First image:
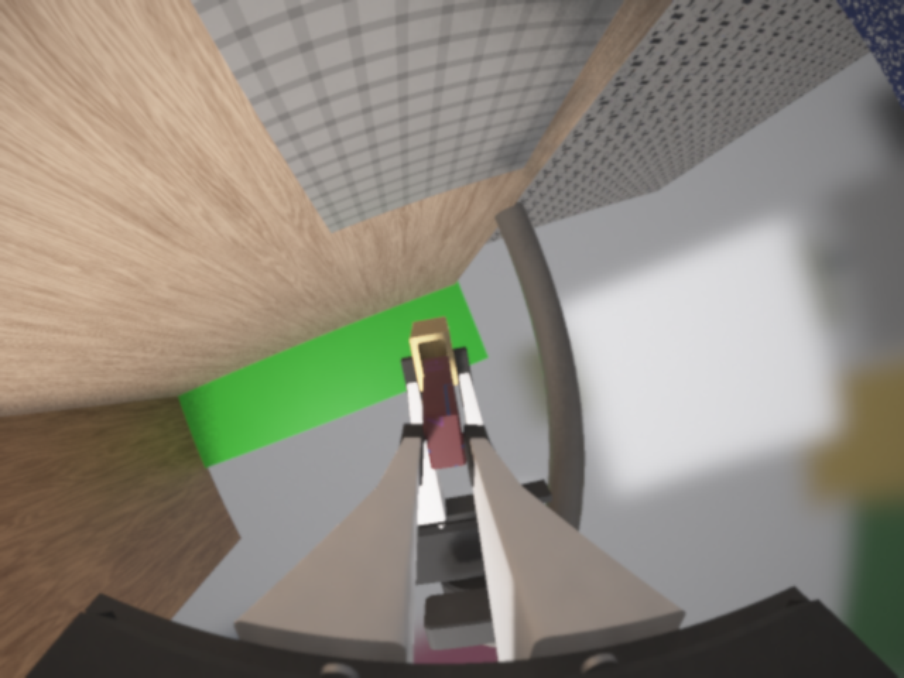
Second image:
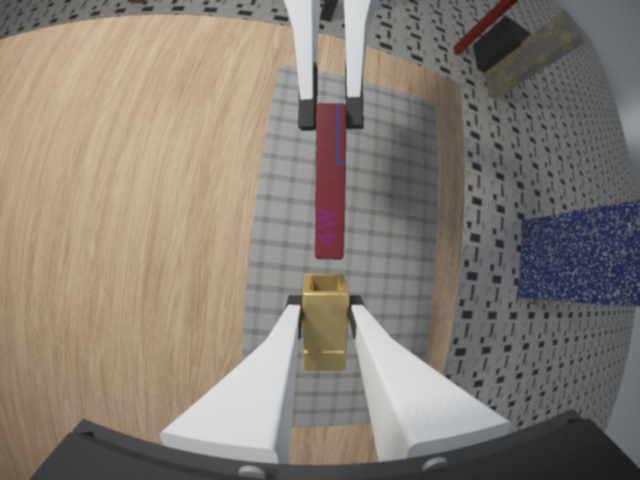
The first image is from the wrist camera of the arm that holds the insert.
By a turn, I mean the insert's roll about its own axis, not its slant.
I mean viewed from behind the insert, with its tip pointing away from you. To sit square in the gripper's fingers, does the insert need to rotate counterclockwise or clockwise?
Clockwise

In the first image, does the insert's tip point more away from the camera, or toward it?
Away
